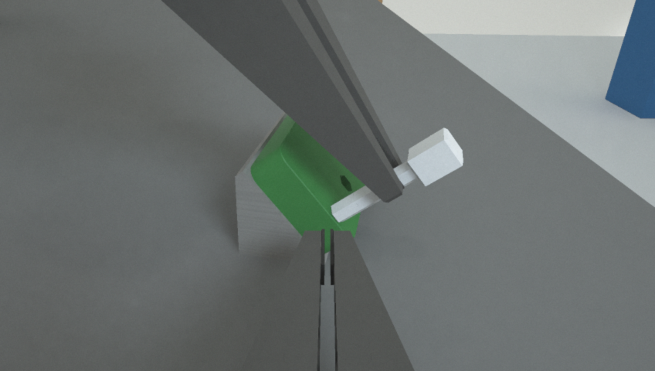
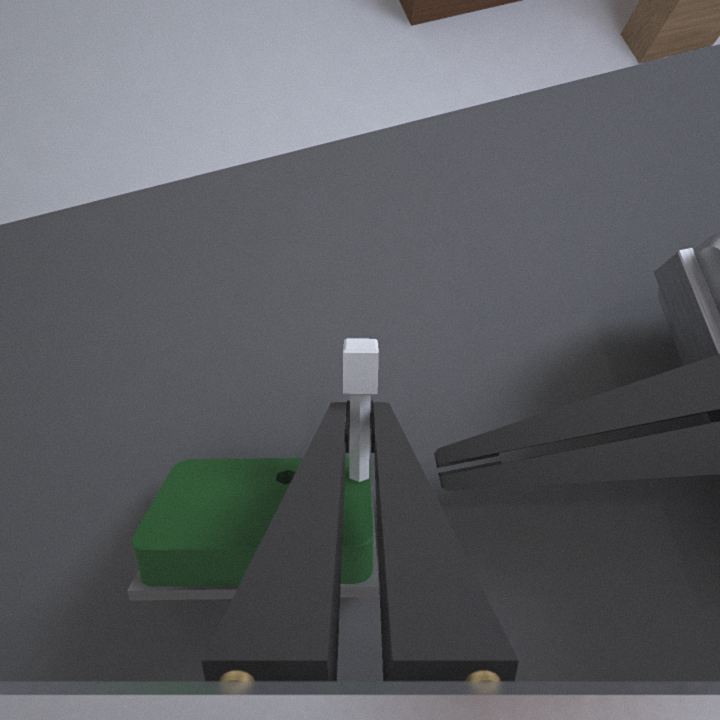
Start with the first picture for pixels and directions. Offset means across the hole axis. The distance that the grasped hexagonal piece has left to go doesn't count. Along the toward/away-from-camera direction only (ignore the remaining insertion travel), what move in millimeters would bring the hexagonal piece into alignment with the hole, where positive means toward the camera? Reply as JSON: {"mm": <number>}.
{"mm": -26.8}

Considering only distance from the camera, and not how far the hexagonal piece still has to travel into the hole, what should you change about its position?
Move it farther from the camera

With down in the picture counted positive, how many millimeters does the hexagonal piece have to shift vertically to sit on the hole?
-9.4 mm

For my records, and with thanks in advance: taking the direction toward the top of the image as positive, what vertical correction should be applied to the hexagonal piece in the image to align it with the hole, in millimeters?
+9.4 mm

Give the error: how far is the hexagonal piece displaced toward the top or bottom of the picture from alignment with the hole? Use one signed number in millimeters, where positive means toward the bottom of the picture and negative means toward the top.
+9.4 mm
